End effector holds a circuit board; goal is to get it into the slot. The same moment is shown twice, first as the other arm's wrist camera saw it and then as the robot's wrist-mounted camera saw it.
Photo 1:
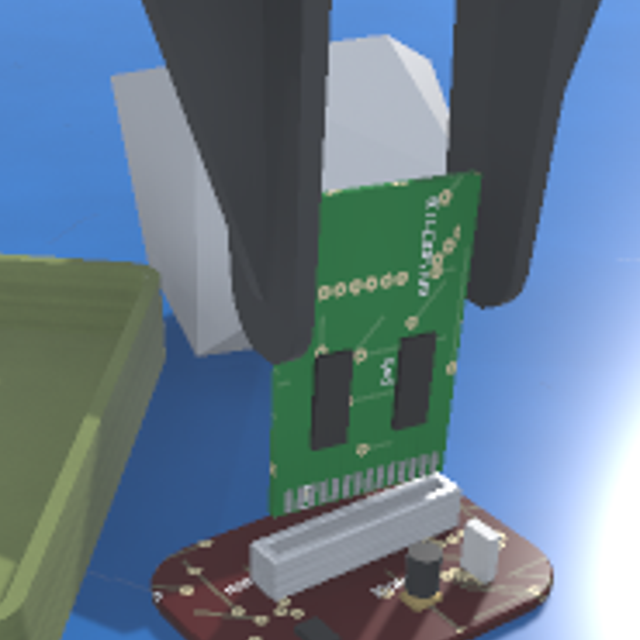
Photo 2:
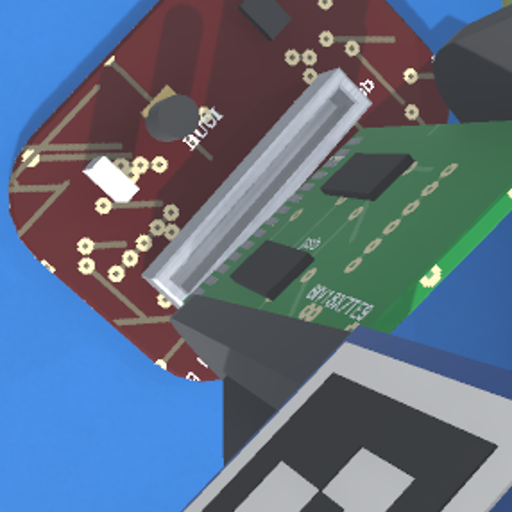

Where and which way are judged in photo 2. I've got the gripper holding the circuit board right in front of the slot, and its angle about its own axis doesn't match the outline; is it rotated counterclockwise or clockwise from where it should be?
It's rotated 4° clockwise from where it should be.
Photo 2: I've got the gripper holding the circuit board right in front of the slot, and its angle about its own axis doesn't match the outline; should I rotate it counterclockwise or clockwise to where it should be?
Rotate it 4° counterclockwise.
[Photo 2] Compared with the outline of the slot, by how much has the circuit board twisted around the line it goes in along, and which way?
Clockwise, 4°.
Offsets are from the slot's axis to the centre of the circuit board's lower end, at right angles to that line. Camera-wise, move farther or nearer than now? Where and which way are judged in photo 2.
Nearer
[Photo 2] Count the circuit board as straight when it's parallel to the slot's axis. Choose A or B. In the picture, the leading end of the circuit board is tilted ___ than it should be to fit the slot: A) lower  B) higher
B
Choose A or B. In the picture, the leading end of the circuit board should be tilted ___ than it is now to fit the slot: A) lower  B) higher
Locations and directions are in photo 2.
A
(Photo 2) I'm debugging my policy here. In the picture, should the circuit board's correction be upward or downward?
Upward
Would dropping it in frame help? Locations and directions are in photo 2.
No
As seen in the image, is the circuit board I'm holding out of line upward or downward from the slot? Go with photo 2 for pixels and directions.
downward
